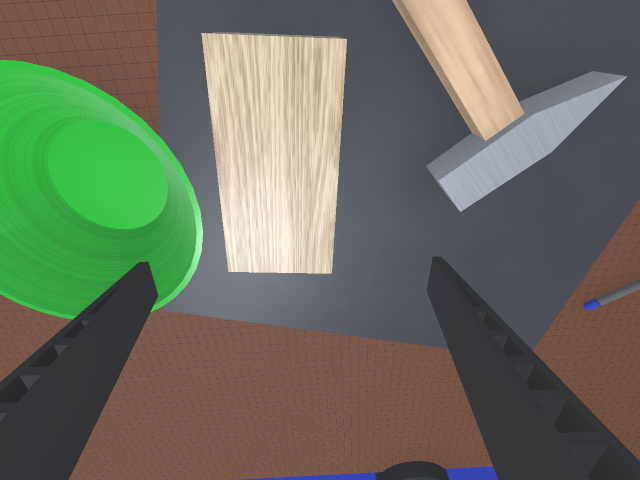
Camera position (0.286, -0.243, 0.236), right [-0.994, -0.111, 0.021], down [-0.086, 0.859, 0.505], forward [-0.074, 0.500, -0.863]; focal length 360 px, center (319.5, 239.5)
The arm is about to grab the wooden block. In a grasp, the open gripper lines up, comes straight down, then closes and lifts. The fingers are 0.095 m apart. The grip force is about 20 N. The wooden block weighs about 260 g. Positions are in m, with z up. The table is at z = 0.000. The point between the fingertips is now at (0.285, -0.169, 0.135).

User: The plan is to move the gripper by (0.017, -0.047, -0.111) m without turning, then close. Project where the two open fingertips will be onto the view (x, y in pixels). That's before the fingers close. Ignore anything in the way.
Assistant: (189, 84) and (364, 82)

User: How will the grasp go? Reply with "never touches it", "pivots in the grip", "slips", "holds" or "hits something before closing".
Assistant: holds

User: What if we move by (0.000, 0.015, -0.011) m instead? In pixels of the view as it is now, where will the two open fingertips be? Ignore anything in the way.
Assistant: (168, 292) and (411, 287)

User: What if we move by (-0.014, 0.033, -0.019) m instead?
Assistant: (210, 316) and (427, 312)

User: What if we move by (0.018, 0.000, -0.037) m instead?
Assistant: (142, 224) and (364, 220)

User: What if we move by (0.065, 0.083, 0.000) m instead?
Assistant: (26, 417) and (241, 412)

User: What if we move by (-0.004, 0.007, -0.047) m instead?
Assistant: (201, 230) and (404, 227)

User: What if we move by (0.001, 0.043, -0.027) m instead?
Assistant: (185, 318) and (388, 314)

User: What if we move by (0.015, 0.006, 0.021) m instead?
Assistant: (77, 332) and (395, 326)

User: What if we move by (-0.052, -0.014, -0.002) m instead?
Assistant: (309, 253) and (587, 248)
